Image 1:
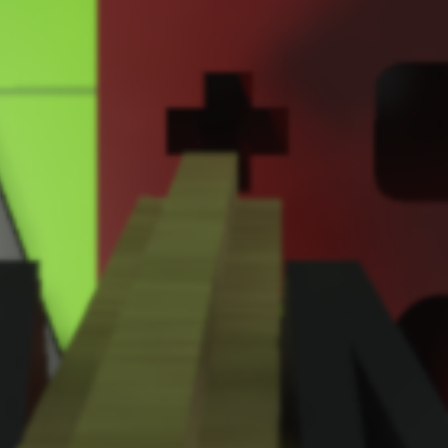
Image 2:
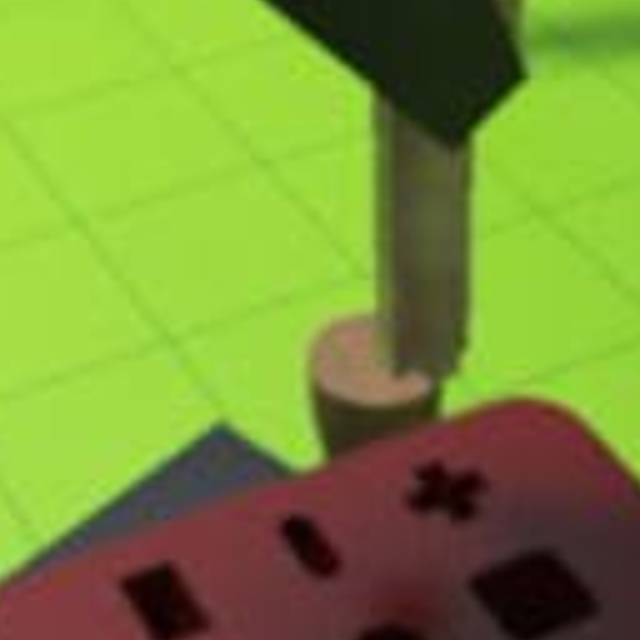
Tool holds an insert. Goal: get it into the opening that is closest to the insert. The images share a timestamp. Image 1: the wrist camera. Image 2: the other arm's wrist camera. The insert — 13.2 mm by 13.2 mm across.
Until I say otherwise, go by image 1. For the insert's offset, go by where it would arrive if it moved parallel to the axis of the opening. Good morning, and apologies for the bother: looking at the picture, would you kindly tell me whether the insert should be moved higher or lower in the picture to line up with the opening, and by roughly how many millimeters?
Higher, by 4.0 mm
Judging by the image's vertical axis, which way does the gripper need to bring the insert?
Up
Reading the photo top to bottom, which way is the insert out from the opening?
Toward the bottom
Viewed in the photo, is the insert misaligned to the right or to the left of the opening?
Left
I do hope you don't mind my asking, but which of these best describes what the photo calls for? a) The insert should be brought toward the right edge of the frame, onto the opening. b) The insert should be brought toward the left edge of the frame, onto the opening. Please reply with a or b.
a
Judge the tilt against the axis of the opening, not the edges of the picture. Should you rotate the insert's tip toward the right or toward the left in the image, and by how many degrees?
Toward the left, 5°
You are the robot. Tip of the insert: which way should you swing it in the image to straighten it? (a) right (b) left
b
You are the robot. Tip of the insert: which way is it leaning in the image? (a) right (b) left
a
